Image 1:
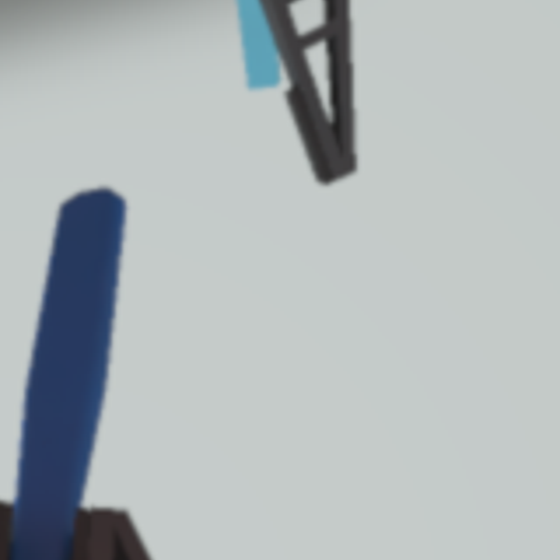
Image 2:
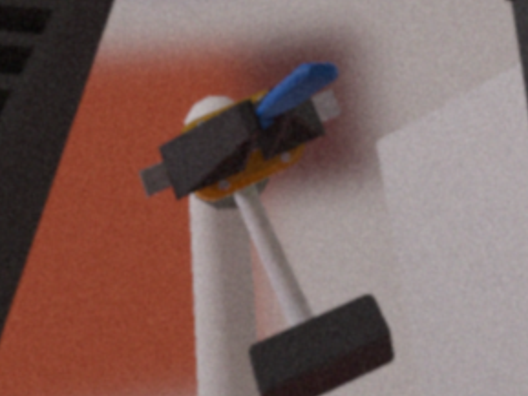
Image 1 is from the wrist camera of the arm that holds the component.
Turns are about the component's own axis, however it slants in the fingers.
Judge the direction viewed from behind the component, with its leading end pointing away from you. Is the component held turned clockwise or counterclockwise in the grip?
counterclockwise
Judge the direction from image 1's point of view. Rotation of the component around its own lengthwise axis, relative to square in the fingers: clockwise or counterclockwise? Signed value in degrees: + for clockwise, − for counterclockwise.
-18
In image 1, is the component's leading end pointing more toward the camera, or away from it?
away
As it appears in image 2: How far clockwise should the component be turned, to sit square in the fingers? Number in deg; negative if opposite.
-18
